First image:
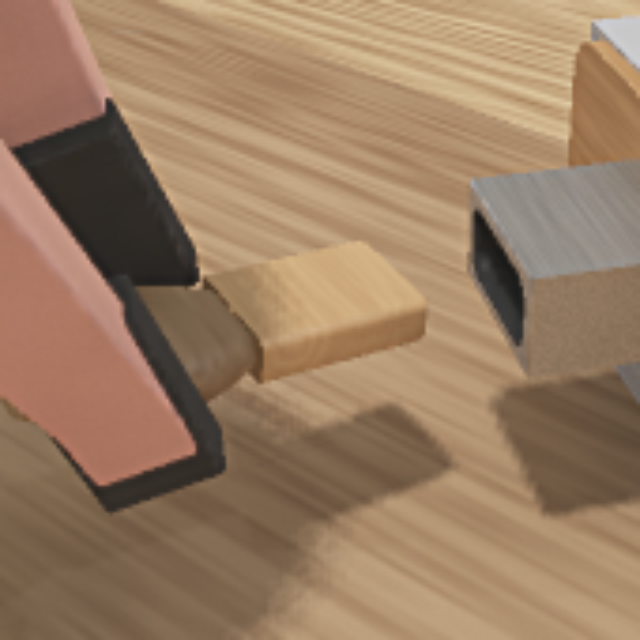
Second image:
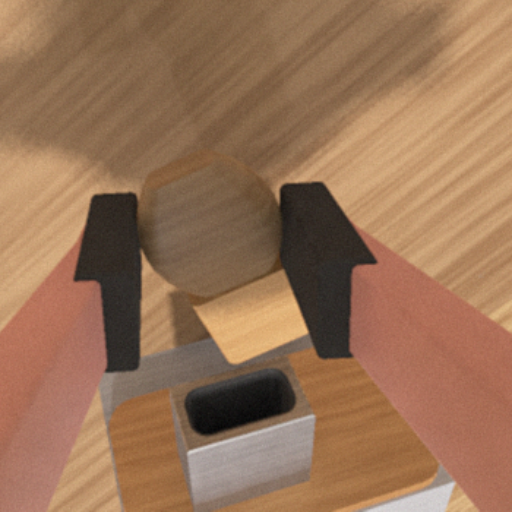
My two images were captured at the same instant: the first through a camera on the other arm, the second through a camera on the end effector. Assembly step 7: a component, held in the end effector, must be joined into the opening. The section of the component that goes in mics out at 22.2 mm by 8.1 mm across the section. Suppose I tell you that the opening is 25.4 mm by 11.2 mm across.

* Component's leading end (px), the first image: (392,288)
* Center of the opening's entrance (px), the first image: (496,275)
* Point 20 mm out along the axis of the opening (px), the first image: (374,292)
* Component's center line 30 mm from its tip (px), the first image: (226,329)
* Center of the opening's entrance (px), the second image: (240,400)
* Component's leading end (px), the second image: (267,334)
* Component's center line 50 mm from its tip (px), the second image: (205,217)
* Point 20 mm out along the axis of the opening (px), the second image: (238,352)
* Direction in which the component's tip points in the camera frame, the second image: [0.33, 0.66, 0.67]
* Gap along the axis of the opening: 15 mm
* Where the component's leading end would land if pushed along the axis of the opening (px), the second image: (266,370)
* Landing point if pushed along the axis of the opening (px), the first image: (478,277)
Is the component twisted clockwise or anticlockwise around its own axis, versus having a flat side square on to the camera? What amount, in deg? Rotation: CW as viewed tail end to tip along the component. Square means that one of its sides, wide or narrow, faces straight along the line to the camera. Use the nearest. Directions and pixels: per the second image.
Clockwise, 5.1°
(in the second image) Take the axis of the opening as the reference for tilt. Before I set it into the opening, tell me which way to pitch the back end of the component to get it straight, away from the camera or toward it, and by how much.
Away from the camera by 10.0°
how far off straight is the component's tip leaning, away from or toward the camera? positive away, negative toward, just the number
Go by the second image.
+10.0°
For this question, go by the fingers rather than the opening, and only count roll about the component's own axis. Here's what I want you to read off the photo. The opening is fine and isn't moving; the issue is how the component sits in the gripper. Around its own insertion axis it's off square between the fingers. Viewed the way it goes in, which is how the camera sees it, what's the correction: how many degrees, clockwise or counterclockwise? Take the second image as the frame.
12.1 degrees clockwise
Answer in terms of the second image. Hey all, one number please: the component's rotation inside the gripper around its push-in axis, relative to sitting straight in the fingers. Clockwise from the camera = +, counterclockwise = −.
-12.1°
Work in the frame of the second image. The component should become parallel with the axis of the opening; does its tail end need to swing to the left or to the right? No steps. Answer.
Right
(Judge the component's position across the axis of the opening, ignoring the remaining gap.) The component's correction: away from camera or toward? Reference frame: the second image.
Toward the camera.
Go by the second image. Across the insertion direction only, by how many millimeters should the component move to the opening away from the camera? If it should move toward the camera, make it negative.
-9 mm
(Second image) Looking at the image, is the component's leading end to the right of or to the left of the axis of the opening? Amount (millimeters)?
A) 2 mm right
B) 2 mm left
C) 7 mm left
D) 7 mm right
D
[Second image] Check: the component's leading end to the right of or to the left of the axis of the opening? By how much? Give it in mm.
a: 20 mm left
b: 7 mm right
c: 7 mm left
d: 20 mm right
b
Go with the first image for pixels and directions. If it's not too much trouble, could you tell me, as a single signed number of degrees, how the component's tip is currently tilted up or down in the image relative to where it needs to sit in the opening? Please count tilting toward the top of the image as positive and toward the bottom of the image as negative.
+5.4°
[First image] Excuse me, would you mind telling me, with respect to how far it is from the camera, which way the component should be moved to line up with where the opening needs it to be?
Nearer the camera
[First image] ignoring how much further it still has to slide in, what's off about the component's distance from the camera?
it's too far
